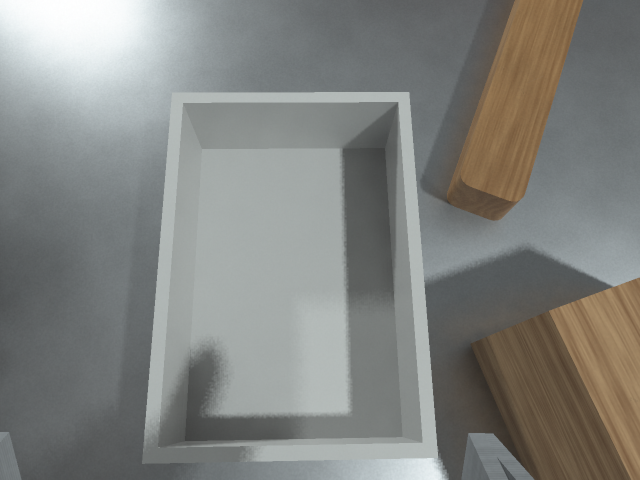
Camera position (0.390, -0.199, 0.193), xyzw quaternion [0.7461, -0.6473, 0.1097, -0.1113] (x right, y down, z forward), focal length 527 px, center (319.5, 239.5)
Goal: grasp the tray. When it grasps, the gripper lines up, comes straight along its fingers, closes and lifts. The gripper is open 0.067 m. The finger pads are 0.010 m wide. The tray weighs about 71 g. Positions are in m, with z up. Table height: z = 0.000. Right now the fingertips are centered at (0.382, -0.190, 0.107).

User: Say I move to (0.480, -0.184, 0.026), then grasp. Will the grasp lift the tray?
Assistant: No

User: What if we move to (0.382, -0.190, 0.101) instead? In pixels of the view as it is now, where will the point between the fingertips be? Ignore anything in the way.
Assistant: (246, 454)

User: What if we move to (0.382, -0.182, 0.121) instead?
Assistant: (169, 457)

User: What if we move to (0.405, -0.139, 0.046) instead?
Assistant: (101, 322)
